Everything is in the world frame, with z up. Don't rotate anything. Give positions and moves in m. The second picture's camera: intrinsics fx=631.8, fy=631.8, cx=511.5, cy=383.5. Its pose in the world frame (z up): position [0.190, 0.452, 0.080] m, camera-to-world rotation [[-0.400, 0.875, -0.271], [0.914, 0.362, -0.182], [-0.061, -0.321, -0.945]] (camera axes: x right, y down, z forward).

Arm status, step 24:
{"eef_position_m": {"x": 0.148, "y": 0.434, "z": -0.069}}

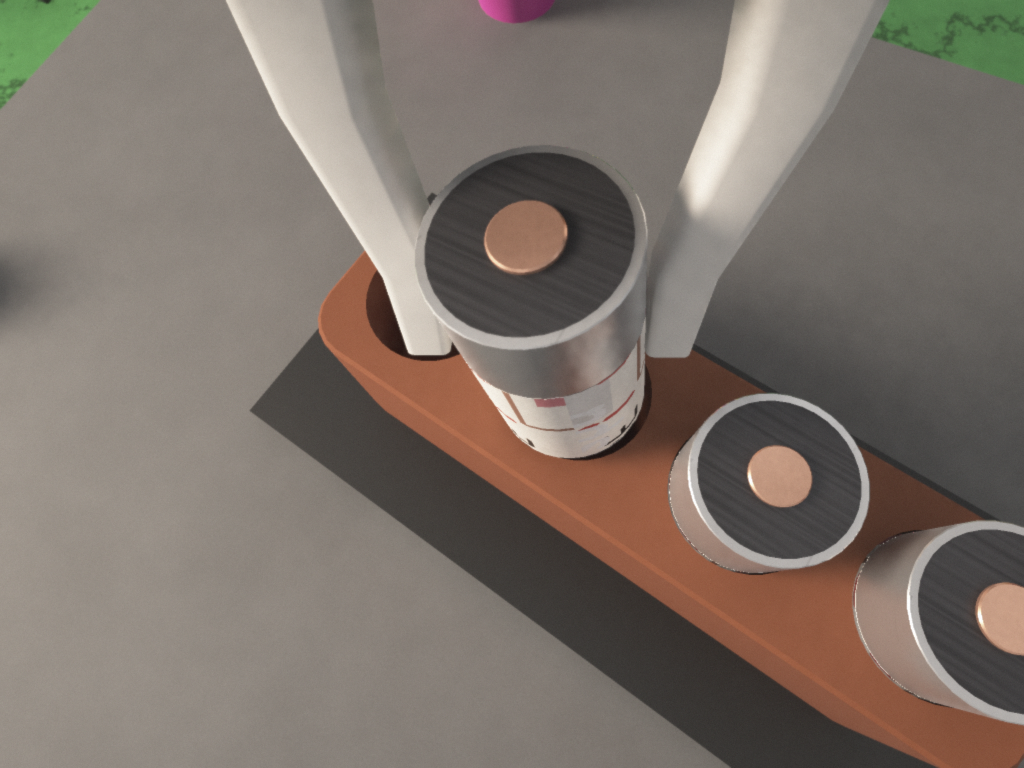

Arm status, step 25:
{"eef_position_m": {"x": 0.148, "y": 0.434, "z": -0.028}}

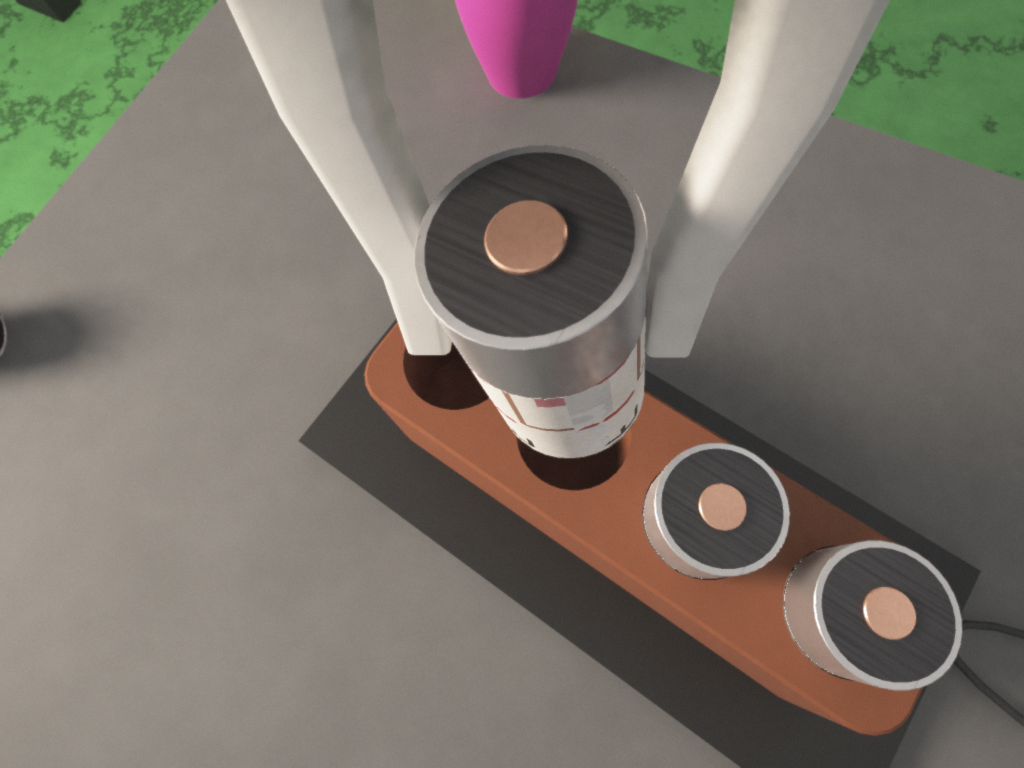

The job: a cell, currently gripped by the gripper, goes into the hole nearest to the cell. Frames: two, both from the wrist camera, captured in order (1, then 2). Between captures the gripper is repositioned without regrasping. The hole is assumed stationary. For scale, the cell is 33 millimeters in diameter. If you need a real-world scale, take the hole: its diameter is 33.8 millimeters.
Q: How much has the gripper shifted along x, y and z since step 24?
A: {"x": 0.000, "y": 0.000, "z": 0.041}
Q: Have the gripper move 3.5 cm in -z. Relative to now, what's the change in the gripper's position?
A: {"x": 0.000, "y": 0.000, "z": -0.035}
